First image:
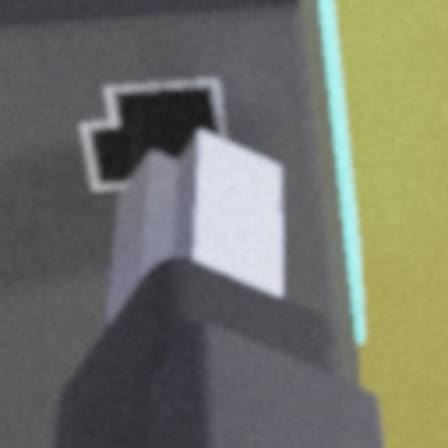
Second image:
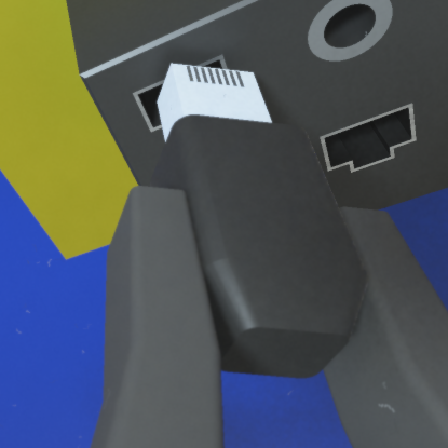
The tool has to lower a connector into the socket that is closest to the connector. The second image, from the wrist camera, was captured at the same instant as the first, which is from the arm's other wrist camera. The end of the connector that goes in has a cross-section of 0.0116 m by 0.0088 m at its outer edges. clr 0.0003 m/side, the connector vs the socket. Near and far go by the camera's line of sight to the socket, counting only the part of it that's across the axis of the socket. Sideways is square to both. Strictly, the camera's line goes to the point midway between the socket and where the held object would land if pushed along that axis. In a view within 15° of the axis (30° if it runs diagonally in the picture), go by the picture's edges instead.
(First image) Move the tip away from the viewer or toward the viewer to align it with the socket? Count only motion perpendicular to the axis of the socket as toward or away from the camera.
toward

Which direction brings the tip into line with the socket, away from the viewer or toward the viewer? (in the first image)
toward

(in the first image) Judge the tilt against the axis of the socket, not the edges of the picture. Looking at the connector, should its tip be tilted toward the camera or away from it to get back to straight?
toward

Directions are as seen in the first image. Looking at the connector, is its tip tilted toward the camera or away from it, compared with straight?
away

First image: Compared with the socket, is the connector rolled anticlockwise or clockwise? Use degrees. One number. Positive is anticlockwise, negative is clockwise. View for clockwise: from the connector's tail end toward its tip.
-35

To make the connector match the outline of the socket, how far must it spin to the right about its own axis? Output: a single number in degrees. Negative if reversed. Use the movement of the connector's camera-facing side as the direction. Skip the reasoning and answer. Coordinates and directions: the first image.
-35
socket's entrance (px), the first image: (172,150)
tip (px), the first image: (201,200)
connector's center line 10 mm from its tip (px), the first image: (197,304)
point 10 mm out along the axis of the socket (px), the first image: (166,257)
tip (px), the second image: (203,86)
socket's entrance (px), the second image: (184,95)
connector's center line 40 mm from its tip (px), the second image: (272,325)
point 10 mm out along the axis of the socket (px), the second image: (200,138)
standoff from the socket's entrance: 2.2 mm
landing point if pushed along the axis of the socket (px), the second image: (200,77)
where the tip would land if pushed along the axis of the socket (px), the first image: (202,177)
